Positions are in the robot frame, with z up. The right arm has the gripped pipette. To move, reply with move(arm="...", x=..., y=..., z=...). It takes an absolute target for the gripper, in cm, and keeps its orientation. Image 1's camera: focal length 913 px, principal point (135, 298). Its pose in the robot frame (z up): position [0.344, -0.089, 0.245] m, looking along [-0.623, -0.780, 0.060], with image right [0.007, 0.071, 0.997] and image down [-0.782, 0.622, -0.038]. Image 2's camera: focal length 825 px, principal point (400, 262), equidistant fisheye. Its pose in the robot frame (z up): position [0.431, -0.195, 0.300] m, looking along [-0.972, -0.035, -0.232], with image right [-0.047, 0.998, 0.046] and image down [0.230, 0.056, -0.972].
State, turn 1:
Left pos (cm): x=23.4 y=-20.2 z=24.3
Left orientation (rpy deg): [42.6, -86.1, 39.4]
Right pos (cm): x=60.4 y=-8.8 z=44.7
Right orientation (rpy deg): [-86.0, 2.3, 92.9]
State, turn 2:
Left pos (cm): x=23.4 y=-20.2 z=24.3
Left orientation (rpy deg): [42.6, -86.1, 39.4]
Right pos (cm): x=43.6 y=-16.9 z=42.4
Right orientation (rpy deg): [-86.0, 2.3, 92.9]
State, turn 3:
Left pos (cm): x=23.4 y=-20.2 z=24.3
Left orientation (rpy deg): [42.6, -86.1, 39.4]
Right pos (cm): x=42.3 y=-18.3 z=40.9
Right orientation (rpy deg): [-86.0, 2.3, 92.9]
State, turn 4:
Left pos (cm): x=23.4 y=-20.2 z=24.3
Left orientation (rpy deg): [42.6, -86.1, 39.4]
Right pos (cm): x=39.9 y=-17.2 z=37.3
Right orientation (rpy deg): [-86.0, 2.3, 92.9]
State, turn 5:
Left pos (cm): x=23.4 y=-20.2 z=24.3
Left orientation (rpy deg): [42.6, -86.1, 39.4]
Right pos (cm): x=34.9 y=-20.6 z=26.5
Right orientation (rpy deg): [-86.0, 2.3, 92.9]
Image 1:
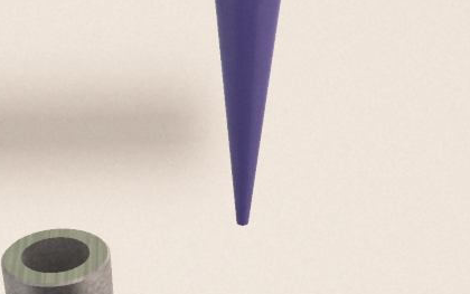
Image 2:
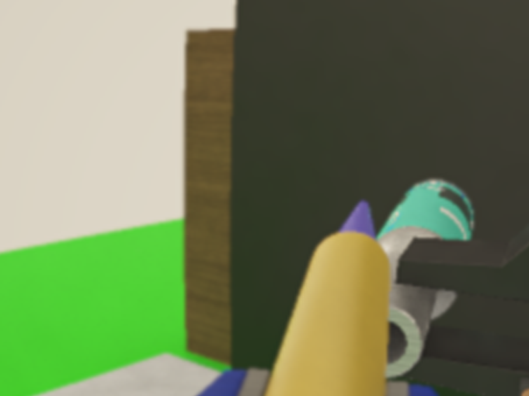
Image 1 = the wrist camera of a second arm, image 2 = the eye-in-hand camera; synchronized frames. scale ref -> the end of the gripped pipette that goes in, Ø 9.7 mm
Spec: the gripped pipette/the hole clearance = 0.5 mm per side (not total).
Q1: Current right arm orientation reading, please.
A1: [-86.0, 2.3, 92.9]
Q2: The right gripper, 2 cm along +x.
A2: move(arm="right", x=36.9, y=-20.6, z=26.5)
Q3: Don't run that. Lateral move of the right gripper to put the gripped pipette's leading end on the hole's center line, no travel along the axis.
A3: move(arm="right", x=34.8, y=-20.1, z=23.5)
